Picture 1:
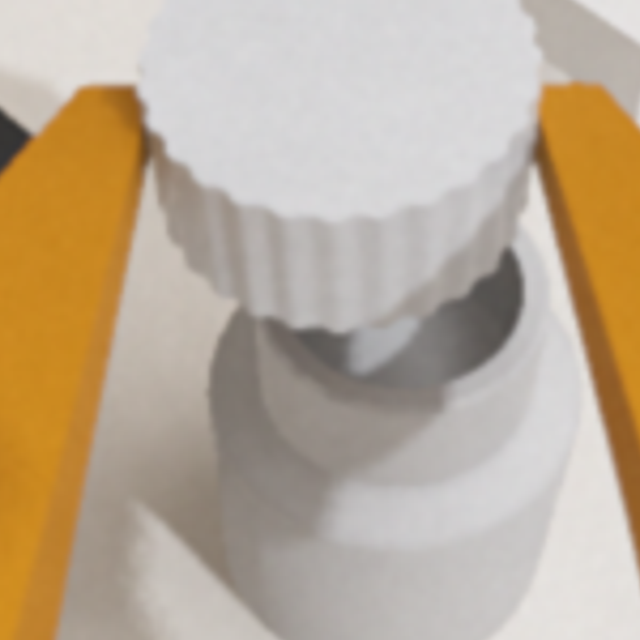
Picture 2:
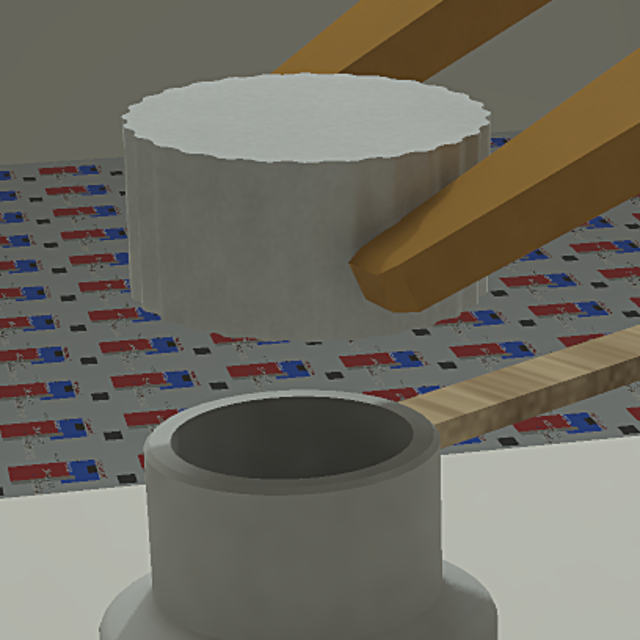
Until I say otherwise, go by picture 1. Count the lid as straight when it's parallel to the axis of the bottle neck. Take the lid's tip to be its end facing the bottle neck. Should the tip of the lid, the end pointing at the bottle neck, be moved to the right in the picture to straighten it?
No
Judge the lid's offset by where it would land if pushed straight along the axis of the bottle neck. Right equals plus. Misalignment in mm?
-7 mm
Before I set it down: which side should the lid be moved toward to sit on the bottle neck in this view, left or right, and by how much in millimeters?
Right, 7 millimeters
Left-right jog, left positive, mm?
-7 mm
